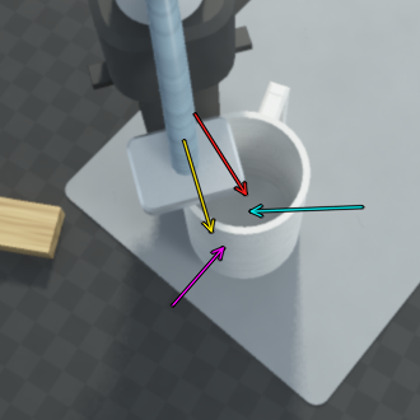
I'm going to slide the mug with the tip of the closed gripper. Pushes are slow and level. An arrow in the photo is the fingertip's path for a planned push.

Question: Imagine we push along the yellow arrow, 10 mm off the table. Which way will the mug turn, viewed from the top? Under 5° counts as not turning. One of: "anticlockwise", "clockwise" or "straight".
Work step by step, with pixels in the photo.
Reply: The push goes from (184, 140) to (211, 231).
In the photo, it goes mostly down.
The center of mass is at (247, 194). Projected to the push's height, it's at (247, 210).
The push's line passes left of the center of mass.
Pushing down, left of the center of mass, turns it counterclockwise.
Answer: anticlockwise
